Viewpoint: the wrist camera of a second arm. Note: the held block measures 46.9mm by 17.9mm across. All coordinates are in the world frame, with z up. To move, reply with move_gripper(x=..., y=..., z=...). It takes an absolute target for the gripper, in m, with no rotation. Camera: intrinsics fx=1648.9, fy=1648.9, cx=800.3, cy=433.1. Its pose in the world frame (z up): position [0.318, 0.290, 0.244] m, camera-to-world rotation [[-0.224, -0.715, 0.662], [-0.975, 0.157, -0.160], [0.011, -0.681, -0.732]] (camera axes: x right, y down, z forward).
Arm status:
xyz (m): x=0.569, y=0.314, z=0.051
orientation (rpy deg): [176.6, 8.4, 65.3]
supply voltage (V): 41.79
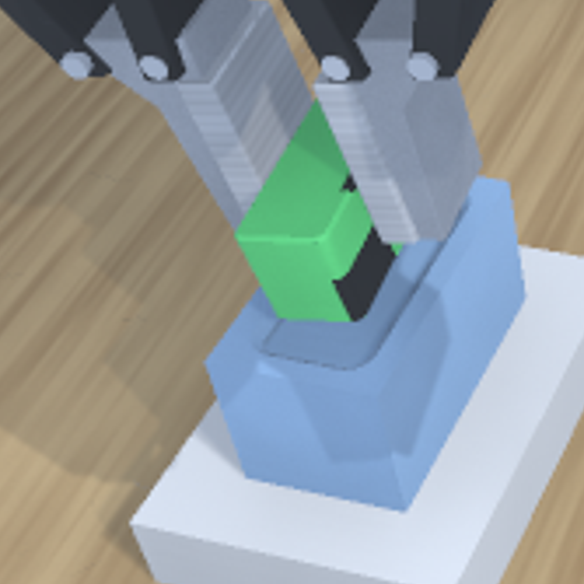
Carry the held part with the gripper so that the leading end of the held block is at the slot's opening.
move_gripper(x=0.567, y=0.315, z=0.045)

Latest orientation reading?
[176.6, 8.4, 65.3]

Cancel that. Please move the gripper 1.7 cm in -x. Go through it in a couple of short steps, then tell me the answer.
Now at x=0.569, y=0.314, z=0.051
Move by x=-0.017, y=0.000, z=0.000
x: 0.569 - 0.017 = 0.552
y: 0.314 + 0.000 = 0.314
z: 0.051 + 0.000 = 0.051
Final answer: move_gripper(x=0.552, y=0.314, z=0.051)
